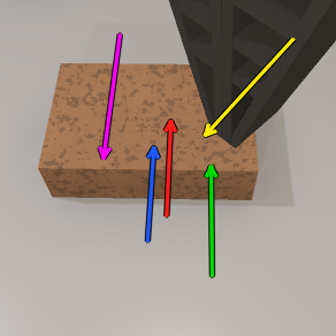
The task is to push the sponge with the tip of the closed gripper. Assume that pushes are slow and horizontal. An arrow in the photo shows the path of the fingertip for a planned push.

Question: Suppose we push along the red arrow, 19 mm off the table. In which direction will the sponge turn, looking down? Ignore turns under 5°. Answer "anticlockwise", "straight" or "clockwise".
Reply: anticlockwise

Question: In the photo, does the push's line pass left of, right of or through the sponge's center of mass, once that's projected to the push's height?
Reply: Right of it

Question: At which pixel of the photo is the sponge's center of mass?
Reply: [153, 129]

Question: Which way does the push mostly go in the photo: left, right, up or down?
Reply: up

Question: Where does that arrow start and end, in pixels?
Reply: From [166, 215] to [170, 121]
